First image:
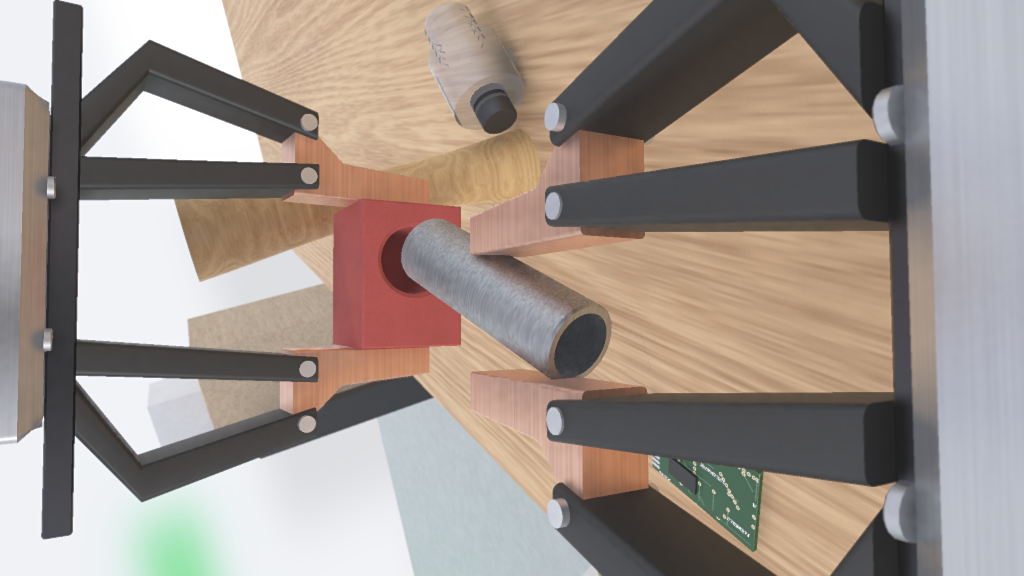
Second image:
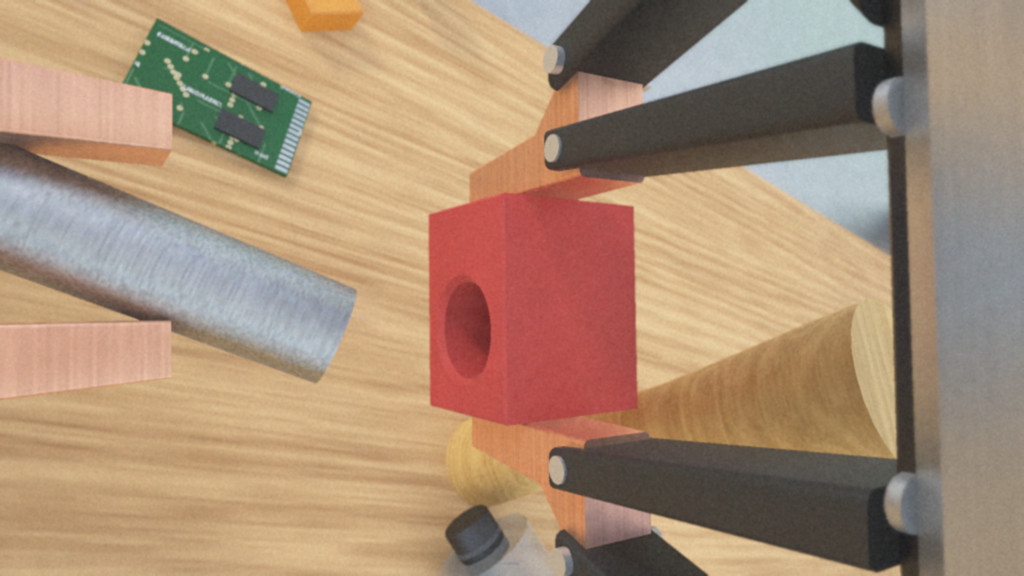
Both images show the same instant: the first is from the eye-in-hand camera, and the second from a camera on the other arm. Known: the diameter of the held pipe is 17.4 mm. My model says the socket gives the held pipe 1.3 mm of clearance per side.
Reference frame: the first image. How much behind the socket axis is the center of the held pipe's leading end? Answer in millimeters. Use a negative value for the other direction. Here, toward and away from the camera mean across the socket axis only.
-6.2
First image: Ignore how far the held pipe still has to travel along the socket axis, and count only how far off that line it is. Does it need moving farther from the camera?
Yes.
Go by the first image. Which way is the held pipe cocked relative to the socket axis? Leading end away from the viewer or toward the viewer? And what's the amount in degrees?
Toward, 5 deg
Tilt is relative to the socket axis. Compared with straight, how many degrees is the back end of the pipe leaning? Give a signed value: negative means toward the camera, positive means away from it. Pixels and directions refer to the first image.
+5°
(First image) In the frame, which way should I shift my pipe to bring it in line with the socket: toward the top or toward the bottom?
bottom
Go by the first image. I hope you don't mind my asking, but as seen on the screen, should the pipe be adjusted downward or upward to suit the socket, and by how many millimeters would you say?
Downward, 1.4 mm
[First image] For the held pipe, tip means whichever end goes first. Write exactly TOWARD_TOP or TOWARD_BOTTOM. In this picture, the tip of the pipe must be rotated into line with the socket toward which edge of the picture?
TOWARD_BOTTOM
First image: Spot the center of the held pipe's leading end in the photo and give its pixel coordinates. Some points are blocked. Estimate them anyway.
[431, 251]
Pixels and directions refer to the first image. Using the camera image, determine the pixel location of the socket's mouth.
[414, 260]
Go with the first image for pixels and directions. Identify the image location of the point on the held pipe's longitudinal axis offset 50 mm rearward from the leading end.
[559, 332]
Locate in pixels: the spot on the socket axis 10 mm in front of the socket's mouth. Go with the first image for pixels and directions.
[427, 257]
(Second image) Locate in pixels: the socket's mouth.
[461, 330]
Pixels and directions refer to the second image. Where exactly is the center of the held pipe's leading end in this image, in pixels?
[335, 335]
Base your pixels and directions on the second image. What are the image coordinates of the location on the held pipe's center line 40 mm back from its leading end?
[84, 237]
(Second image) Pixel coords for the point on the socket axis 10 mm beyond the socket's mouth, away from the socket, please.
[417, 331]
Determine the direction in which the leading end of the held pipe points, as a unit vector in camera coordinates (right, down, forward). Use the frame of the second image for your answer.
[0.85, 0.39, 0.34]
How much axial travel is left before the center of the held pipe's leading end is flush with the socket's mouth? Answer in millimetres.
28.5 mm
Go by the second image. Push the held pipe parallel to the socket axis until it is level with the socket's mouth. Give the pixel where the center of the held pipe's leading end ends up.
[477, 330]
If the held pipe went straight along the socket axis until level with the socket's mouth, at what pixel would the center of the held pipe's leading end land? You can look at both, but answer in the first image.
[394, 259]
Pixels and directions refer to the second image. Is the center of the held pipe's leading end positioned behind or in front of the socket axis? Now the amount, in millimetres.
In front, 6.4 mm
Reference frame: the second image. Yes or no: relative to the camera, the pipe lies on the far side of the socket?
No
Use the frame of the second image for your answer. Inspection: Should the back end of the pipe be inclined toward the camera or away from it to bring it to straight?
The back end should be inclined 10° toward the camera.
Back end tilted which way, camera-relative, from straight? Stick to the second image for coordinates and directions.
Away from the camera.
